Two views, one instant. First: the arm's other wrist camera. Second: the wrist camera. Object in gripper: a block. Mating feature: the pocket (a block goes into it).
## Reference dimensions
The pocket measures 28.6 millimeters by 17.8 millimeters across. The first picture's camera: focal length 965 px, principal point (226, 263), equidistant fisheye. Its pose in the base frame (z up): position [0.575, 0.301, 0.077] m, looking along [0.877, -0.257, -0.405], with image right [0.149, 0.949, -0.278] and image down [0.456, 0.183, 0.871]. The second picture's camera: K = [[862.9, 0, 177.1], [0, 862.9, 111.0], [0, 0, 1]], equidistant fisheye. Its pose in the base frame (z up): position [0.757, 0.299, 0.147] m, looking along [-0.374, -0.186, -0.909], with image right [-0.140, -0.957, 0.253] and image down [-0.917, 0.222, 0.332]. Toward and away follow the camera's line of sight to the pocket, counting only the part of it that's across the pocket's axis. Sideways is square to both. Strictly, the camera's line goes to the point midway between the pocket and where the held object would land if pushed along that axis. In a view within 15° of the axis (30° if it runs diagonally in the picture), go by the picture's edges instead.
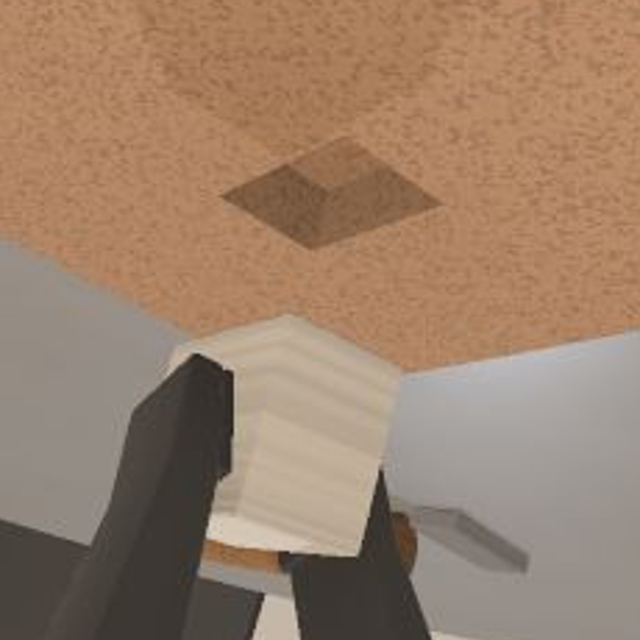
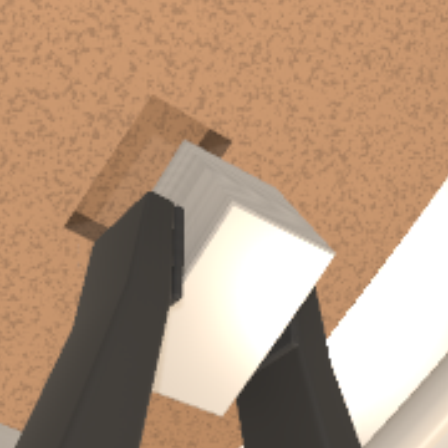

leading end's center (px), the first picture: (283, 353)
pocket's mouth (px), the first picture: (326, 199)
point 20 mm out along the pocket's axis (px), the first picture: (289, 330)
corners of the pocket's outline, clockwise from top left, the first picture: (218, 195), (344, 135), (444, 204), (311, 251)
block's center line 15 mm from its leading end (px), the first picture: (253, 464)
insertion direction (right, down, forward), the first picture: [0.28, -0.87, 0.41]
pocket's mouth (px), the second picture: (148, 184)
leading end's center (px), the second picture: (181, 239)
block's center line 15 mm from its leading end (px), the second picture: (208, 285)
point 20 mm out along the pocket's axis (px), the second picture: (176, 236)
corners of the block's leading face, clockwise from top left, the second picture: (183, 138), (274, 186), (180, 330), (88, 291)
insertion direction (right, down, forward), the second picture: [-0.25, -0.33, 0.91]
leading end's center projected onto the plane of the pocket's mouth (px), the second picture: (148, 179)
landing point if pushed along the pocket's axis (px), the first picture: (325, 203)

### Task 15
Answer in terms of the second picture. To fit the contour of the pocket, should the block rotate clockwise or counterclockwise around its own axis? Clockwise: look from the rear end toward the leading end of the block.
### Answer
clockwise

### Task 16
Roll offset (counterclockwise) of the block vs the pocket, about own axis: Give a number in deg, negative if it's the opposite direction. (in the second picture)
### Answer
2

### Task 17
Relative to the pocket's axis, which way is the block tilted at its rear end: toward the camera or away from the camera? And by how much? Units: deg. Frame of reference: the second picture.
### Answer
toward, 2°

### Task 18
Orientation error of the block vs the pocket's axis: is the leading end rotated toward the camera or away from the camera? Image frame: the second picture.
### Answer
away

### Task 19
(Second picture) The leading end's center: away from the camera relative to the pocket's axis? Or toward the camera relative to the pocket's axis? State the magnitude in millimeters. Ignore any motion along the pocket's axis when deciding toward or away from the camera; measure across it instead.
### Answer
toward, 0.9 mm

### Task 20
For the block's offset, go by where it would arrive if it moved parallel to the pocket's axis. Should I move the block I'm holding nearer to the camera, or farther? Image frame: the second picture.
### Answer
I should move it farther.
